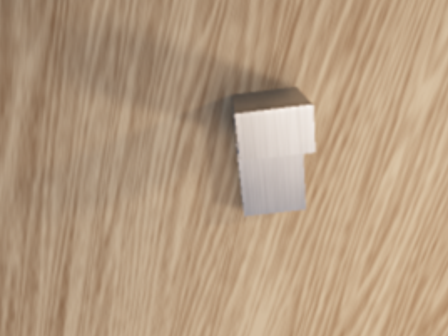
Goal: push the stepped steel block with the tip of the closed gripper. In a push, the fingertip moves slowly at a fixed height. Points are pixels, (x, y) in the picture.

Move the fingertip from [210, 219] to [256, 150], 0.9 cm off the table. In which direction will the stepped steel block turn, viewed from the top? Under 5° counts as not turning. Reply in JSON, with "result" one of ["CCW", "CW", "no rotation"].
{"result": "CCW"}
